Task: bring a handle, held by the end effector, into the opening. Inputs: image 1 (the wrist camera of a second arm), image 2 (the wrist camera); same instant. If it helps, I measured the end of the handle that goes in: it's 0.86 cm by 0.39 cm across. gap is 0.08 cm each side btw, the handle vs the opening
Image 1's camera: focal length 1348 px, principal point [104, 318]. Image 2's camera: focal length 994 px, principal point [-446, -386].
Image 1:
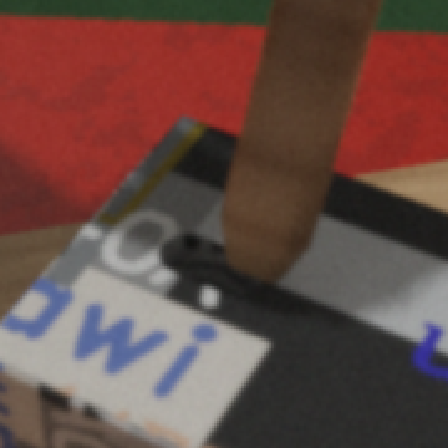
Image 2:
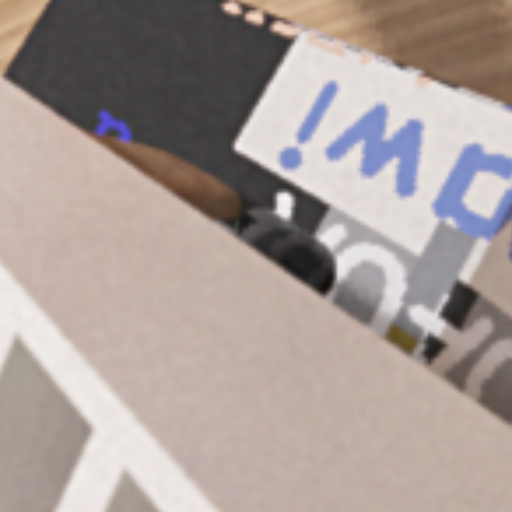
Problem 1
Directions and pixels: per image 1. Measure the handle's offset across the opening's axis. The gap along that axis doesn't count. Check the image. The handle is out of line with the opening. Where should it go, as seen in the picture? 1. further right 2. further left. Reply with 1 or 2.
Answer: 2

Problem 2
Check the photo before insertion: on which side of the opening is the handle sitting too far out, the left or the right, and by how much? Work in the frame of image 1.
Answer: The right, 4 mm

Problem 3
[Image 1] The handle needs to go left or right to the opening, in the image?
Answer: Left

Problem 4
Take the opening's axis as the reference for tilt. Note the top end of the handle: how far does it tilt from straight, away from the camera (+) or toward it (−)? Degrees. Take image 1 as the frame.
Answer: 18.5°

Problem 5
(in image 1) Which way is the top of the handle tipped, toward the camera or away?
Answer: away

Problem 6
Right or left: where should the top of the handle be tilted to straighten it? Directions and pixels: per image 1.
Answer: left

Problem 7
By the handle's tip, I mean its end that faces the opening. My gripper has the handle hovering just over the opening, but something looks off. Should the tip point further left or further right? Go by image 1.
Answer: Further right.

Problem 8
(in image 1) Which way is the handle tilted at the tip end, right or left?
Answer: Left

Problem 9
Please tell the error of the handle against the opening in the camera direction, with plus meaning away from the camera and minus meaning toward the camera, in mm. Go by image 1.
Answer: -3 mm

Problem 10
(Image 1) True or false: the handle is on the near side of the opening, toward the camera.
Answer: True
